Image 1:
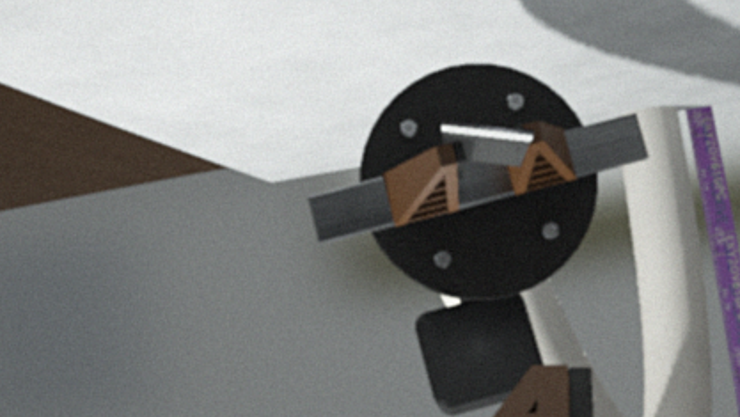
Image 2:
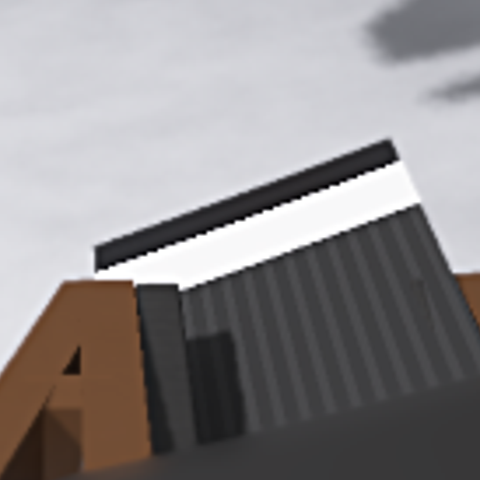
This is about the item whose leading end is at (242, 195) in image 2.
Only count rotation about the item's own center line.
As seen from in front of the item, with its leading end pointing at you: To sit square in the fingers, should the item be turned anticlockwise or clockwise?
Anticlockwise
